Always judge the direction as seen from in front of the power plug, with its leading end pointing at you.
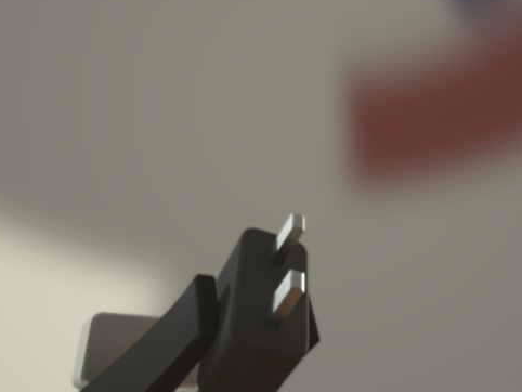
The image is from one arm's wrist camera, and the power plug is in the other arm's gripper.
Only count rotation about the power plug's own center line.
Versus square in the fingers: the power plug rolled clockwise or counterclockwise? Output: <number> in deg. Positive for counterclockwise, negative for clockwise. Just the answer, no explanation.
-15
